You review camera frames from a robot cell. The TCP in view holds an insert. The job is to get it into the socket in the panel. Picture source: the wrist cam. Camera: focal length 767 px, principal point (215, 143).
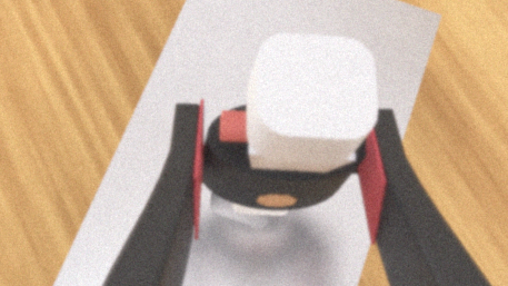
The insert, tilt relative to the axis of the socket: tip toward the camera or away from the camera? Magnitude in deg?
Away, 1°
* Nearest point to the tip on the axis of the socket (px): (246, 188)
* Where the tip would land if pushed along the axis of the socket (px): (258, 203)

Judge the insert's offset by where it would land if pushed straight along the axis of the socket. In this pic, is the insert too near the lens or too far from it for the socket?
Too near

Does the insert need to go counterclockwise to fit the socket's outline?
No

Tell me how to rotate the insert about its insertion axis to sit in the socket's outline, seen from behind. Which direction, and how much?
Clockwise, 19 degrees
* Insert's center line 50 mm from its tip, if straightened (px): (279, 113)
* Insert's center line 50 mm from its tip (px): (298, 120)
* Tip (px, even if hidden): (260, 194)
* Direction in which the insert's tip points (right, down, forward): [-0.09, 0.35, 0.93]
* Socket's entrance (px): (244, 197)

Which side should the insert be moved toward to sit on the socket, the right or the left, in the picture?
left

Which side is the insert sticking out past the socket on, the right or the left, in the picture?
right
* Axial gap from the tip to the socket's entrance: 7.6 mm
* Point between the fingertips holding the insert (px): (281, 131)

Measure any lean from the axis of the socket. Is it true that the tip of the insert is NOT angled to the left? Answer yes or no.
no
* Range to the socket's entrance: 20.5 cm
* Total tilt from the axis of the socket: 5°
